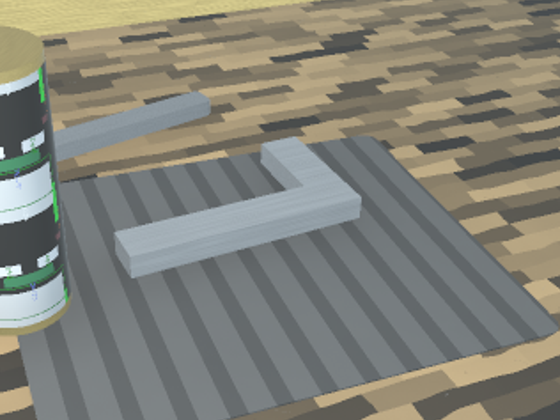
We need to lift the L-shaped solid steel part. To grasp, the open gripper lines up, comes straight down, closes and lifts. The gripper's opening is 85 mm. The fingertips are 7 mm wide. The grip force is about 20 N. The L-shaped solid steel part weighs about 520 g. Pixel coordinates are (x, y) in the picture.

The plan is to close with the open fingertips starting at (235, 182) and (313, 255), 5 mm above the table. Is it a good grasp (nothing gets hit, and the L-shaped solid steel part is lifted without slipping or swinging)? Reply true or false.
true
